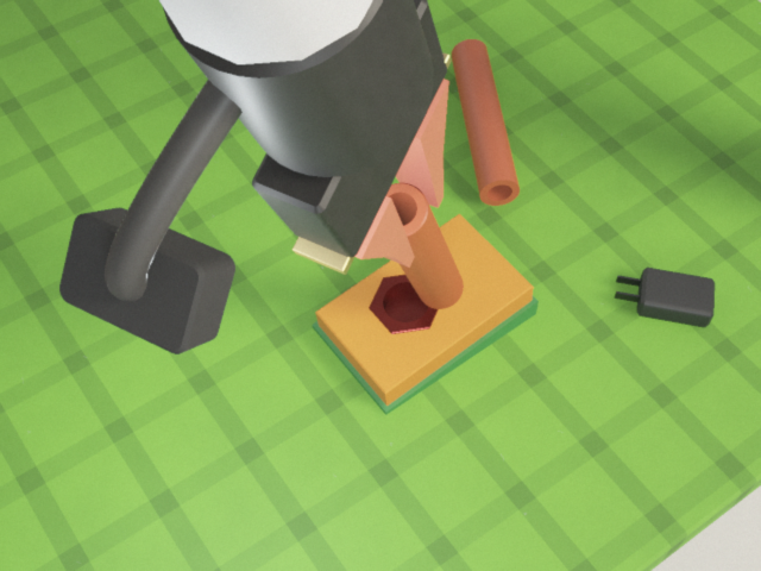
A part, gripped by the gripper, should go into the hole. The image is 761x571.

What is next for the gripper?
Swing the part's rear end 8° to the right and 15° further from the camera, pivoting on its leading end. Shift the part 21.4 mm to the left and 2.8 mm further from the camera. Then guide it straight in.

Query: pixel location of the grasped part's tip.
(440, 286)

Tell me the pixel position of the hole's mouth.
(406, 302)

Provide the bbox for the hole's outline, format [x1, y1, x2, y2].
[383, 282, 429, 322]

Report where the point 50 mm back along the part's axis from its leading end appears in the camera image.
(427, 262)

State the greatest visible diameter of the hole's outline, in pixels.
46 px

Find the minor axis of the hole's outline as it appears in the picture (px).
40 px

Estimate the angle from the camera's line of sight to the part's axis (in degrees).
17°

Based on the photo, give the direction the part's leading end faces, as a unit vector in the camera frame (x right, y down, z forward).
[0.20, 0.26, 0.94]

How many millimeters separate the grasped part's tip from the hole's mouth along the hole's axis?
20.0 mm

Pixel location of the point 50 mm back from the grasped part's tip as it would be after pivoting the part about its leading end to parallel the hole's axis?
(438, 240)

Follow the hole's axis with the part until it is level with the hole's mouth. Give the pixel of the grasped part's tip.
(441, 303)
